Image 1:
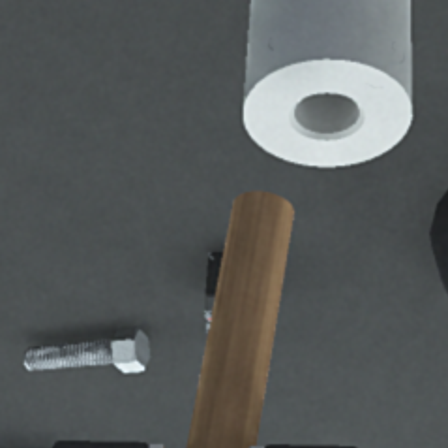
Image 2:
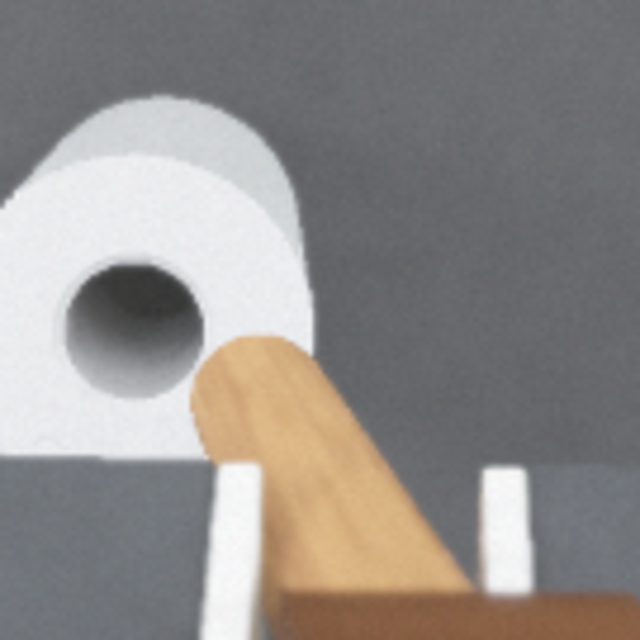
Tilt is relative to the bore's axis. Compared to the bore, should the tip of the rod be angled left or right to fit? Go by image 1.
Left.
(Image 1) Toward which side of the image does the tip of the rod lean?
Right
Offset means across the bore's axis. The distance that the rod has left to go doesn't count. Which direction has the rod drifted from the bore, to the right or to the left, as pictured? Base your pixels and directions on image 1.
It has drifted to the left.
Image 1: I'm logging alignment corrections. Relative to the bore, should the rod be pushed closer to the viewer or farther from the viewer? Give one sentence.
It should be pushed farther from the viewer.
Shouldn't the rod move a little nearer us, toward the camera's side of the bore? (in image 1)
No
